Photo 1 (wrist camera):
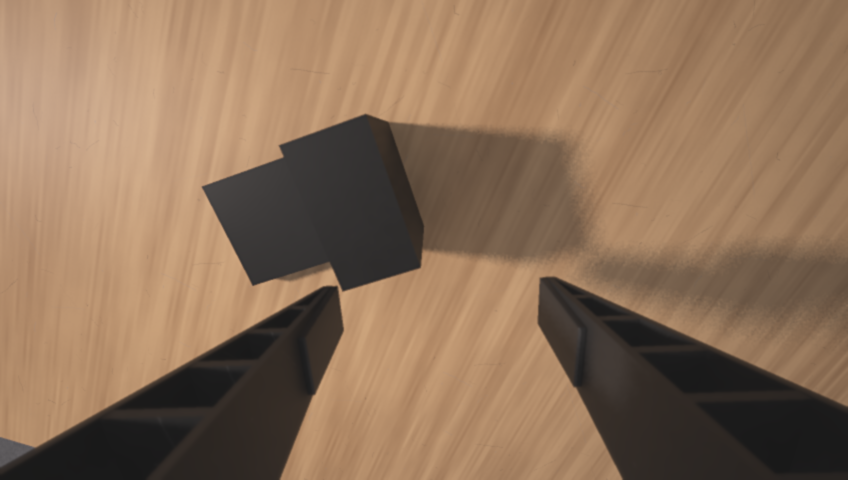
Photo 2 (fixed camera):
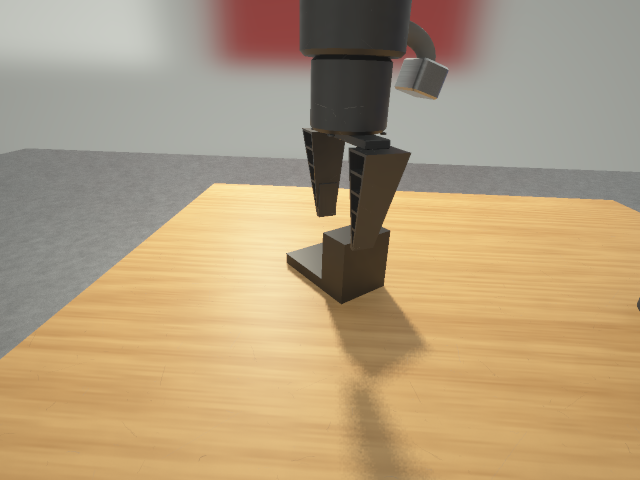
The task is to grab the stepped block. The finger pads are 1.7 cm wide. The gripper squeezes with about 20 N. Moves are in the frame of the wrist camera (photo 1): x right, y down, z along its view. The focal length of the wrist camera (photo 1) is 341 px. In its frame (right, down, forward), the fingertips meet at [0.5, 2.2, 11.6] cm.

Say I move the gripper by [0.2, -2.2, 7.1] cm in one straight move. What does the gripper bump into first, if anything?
The stepped block

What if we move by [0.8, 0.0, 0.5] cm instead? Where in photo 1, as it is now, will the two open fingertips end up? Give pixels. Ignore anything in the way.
[367, 305] and [557, 298]

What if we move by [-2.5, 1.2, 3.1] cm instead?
[302, 320] and [455, 314]

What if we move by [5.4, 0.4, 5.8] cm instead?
[473, 293] and [605, 288]

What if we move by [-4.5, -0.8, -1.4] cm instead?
[182, 292] and [402, 282]
